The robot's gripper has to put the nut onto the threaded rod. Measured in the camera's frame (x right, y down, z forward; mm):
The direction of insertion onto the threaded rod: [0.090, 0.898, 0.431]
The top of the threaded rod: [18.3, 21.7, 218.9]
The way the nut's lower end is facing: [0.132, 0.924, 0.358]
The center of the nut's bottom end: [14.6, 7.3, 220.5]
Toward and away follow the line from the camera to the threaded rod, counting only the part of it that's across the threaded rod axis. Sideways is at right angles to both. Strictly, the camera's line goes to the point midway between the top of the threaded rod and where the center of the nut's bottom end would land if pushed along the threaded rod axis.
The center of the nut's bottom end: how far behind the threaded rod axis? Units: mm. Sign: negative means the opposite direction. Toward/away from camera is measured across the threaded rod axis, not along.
+8
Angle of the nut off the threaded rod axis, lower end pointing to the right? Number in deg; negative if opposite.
+3
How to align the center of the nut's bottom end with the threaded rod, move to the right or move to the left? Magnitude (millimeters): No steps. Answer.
right, 3 mm
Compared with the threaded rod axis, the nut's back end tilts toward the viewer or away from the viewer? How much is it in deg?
away, 4°
